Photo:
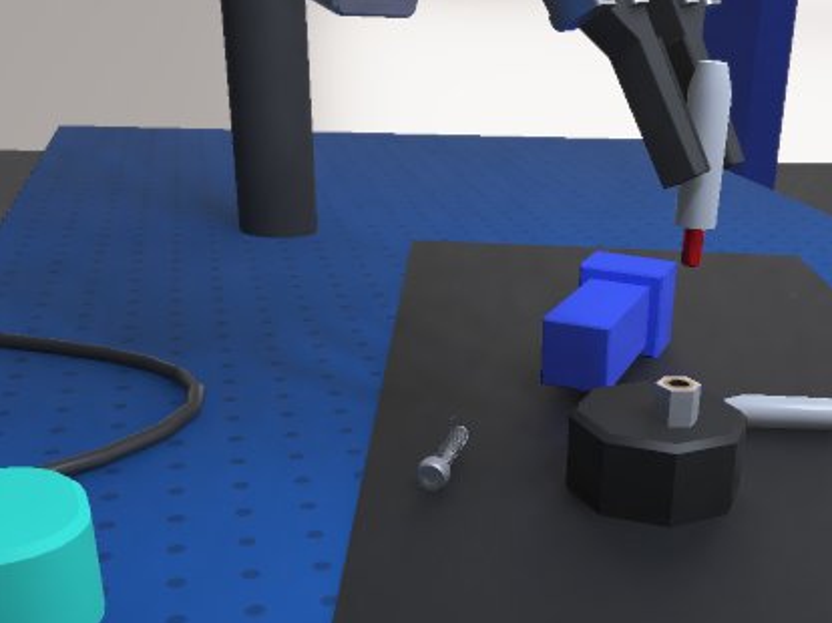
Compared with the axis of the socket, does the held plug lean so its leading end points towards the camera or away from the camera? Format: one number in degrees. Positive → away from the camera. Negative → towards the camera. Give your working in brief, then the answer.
If it were straight, the held plug would be seen about 76° from end-on
It's seen about 77° from end-on
Its top leans 77 - 76 = 1° away from the camera, so its leading end points towards the camera
Answer: -1
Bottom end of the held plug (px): [690, 265]
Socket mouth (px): [678, 383]
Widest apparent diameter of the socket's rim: 21 px
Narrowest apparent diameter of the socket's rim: 7 px
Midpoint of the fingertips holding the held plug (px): [705, 174]
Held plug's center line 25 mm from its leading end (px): [700, 171]
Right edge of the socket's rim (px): [689, 384]
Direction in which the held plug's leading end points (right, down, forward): [-0.09, 0.91, 0.40]
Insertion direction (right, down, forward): [-0.08, 0.91, 0.42]
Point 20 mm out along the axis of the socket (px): [685, 315]

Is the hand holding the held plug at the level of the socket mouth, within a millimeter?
No
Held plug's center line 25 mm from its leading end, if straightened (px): [699, 171]
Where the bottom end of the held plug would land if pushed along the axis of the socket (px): [679, 380]
